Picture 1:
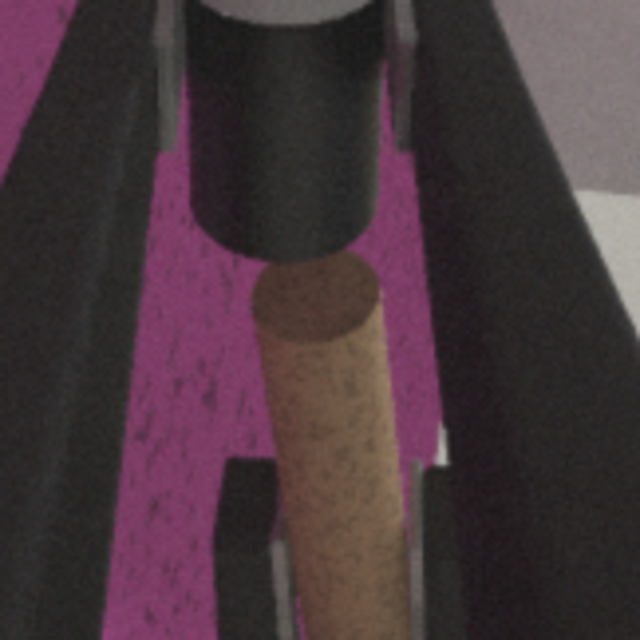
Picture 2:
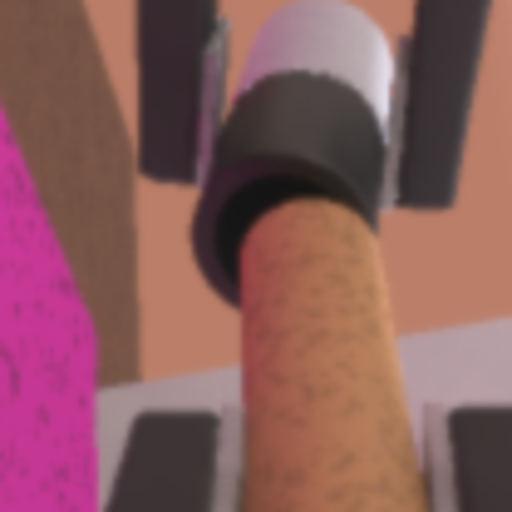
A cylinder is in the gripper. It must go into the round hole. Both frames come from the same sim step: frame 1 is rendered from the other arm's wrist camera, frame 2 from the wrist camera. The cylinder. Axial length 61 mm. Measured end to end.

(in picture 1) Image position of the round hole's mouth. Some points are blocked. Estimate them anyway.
[283, 198]

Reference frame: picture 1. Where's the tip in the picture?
[315, 292]

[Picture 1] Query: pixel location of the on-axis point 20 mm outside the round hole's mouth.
[283, 346]

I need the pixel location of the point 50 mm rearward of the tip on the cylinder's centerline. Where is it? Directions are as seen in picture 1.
[357, 609]

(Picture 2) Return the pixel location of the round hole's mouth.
[283, 240]

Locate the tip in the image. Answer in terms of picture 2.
[310, 264]

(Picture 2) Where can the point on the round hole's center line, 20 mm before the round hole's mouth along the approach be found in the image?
[264, 330]

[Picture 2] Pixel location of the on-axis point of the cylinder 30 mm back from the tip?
[326, 433]

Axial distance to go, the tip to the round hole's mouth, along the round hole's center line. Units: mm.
10.1 mm

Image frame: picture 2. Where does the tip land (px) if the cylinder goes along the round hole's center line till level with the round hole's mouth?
[317, 223]

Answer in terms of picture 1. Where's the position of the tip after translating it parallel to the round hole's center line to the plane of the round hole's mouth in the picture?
[316, 214]

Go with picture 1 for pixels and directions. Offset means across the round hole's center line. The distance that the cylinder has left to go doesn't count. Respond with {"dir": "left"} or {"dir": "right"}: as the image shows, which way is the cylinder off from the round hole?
{"dir": "right"}

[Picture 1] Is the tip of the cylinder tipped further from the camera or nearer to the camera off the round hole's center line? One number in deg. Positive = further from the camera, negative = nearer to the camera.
-1

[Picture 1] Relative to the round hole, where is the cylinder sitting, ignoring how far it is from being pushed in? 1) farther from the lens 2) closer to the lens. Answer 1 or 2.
2

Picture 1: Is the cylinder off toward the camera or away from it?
toward

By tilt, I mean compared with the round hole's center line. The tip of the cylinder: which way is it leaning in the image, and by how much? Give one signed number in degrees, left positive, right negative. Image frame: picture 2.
7°
